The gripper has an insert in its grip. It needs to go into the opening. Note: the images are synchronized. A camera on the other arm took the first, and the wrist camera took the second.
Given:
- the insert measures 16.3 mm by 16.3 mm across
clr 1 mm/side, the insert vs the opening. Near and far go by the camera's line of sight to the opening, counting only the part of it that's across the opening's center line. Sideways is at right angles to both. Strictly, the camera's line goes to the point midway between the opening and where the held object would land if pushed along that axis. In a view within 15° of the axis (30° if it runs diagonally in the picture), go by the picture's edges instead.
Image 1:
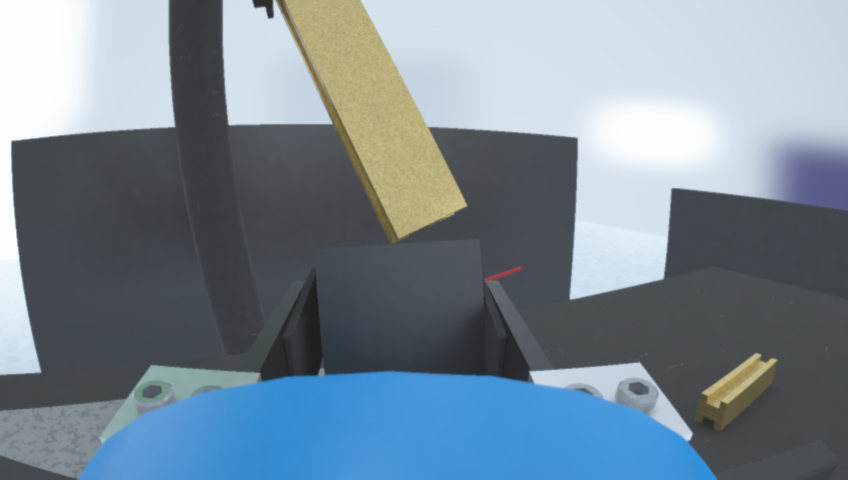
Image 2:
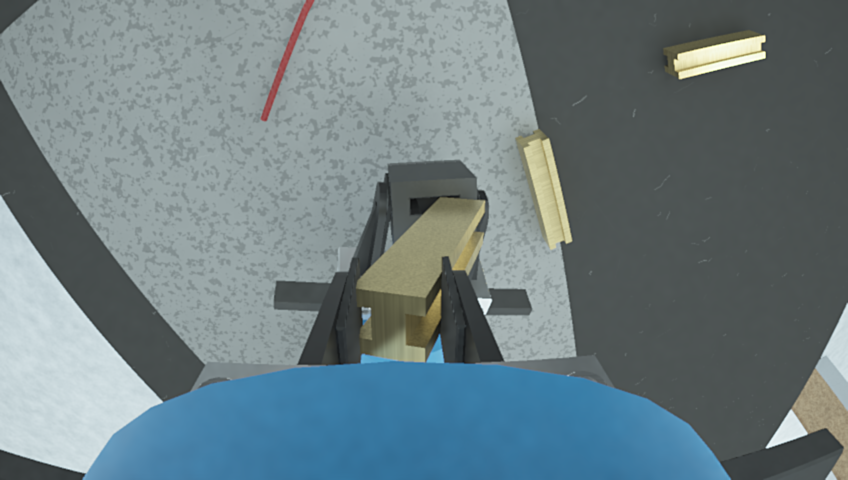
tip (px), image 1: (426, 226)
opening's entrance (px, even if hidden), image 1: (387, 247)
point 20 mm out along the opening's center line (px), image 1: (382, 158)
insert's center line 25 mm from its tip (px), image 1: (379, 129)
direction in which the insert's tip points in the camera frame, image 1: [0.44, 0.90, 0.00]
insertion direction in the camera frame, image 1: [0.07, 1.00, -0.03]
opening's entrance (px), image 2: (435, 220)
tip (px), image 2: (461, 220)
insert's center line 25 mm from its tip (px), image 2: (446, 242)
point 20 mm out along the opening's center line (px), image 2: (443, 240)
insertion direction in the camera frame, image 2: [-0.11, -0.37, 0.92]
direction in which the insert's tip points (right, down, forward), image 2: [0.27, -0.32, 0.91]
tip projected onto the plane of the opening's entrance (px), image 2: (459, 216)
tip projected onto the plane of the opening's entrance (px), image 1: (428, 244)
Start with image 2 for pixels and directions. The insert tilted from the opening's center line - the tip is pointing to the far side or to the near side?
far side
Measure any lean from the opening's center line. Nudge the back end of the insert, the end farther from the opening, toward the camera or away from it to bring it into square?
Away from it
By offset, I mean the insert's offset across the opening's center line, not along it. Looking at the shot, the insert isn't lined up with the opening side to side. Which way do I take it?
Left
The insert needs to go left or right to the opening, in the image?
Left
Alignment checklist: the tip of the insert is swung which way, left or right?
right
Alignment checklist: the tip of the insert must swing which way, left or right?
left
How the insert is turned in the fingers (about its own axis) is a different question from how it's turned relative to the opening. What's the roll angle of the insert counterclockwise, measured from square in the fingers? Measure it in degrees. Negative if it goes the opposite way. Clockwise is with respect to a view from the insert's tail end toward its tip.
0
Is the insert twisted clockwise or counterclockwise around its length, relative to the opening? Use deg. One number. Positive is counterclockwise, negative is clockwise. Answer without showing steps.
-2
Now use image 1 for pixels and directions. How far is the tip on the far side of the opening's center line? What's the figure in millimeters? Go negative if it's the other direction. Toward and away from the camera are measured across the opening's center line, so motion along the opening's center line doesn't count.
2.6
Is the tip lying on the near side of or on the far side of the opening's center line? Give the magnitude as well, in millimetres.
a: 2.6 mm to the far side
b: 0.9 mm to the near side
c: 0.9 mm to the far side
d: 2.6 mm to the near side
a
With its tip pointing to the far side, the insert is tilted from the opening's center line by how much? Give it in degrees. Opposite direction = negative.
1
